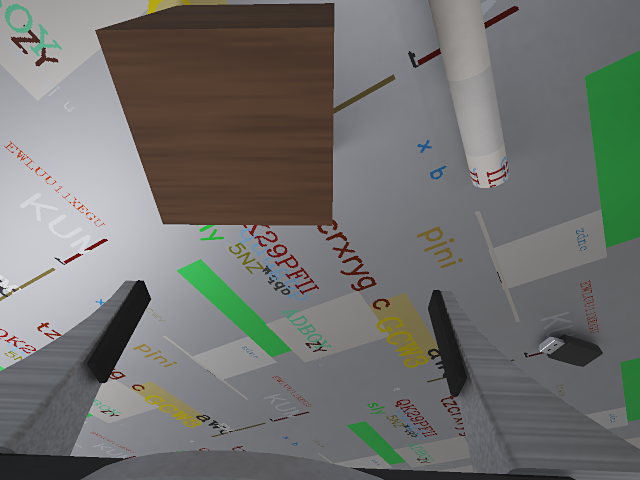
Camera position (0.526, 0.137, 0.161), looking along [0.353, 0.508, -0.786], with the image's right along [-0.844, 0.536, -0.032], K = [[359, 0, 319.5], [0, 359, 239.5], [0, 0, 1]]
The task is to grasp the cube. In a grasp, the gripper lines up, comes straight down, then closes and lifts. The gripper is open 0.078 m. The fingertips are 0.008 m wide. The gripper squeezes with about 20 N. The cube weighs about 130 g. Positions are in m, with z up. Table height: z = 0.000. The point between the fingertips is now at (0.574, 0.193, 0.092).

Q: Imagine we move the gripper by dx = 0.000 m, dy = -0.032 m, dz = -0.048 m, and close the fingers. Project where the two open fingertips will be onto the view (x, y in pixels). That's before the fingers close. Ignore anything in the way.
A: (134, 129) and (365, 135)

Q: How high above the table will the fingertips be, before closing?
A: 0.044 m

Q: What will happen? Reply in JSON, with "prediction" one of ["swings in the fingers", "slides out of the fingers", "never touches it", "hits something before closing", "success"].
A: {"prediction": "success"}

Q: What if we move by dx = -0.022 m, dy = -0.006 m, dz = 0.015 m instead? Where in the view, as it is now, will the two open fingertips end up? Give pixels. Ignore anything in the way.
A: (167, 287) and (533, 299)

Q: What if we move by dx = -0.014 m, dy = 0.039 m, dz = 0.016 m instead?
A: (265, 395) and (541, 405)

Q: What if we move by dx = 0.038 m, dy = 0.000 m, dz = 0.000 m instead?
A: (66, 333) and (313, 341)

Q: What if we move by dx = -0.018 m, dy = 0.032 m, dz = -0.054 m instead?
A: (287, 225) and (472, 231)

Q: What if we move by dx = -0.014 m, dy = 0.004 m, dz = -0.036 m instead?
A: (226, 206) and (450, 213)

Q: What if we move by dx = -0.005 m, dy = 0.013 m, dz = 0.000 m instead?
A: (194, 309) and (463, 318)

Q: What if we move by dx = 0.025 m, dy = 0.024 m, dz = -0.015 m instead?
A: (170, 322) and (382, 330)

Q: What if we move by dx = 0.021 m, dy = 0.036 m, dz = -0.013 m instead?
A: (199, 341) and (406, 348)
